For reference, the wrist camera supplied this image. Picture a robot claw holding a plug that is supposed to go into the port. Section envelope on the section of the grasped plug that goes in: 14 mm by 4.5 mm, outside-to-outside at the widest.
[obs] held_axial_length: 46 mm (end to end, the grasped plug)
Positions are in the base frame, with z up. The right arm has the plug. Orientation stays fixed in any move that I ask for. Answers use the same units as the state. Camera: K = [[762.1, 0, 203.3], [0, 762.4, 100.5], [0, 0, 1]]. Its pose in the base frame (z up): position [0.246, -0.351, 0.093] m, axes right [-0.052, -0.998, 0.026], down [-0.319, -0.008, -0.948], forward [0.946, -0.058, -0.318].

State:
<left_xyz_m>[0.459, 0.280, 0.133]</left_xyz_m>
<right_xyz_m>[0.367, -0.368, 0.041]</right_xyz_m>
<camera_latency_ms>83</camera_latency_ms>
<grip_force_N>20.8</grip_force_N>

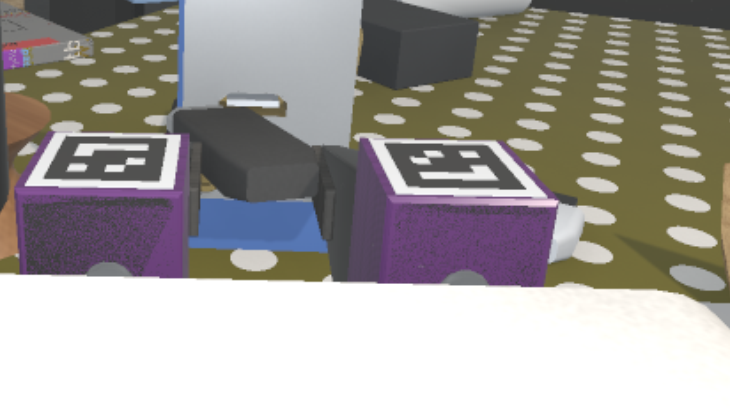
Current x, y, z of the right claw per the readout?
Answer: [0.367, -0.368, 0.041]
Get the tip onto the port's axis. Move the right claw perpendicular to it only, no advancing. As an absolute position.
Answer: [0.366, -0.380, 0.043]
